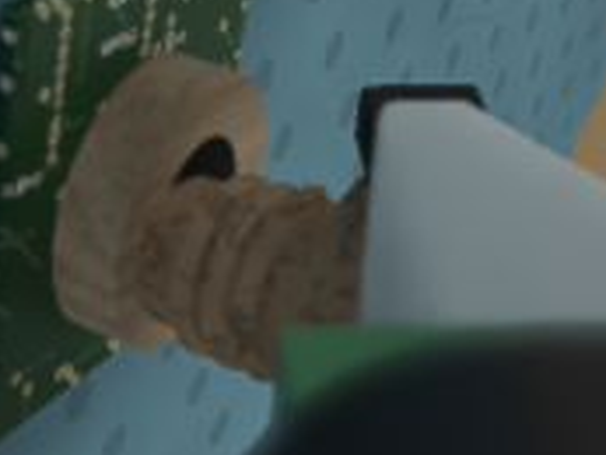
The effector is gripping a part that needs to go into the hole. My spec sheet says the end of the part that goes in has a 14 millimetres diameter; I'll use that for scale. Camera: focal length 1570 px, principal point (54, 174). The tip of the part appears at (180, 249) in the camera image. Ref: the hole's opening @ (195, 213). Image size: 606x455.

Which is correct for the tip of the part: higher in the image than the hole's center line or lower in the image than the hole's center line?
Lower

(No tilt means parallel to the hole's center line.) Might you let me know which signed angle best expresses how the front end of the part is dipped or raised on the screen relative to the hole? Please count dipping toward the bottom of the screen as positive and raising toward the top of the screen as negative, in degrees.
+2.1°

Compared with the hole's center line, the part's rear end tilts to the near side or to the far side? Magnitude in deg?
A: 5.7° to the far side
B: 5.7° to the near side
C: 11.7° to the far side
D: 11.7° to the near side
D

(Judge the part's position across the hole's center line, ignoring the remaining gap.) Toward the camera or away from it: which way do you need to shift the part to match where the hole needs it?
Away
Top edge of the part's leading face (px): (205, 180)
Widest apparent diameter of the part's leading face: 145 px
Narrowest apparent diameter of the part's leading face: 82 px
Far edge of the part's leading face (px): (218, 262)
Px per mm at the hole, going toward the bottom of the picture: 10.7
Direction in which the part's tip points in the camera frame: [-0.73, -0.24, 0.64]
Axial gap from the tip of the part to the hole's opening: 2 mm
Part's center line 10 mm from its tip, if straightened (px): (278, 287)
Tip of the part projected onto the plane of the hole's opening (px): (166, 243)
